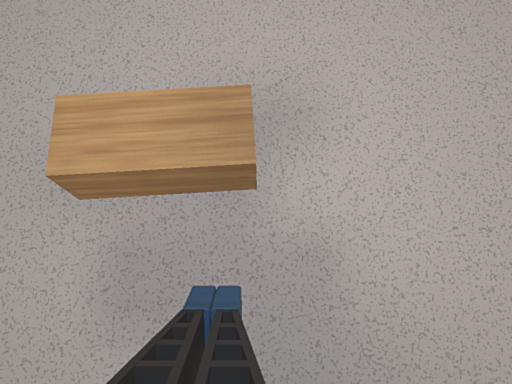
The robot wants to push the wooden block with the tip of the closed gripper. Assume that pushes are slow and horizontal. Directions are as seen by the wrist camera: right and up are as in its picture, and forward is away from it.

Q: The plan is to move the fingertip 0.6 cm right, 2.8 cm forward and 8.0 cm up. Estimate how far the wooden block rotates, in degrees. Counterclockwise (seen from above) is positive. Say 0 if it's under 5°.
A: 32

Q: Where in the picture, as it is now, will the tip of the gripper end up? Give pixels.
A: [235, 118]

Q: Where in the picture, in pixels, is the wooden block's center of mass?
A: [161, 144]

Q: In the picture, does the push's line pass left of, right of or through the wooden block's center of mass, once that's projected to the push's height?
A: Right of it
